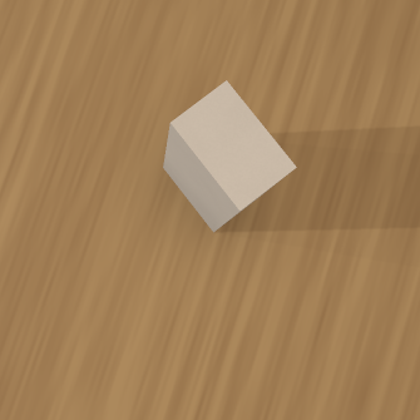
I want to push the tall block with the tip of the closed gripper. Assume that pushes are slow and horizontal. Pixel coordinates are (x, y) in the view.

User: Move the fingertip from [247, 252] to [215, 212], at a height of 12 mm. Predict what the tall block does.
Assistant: It slides, and turns clockwise by about 15° (seen from above).
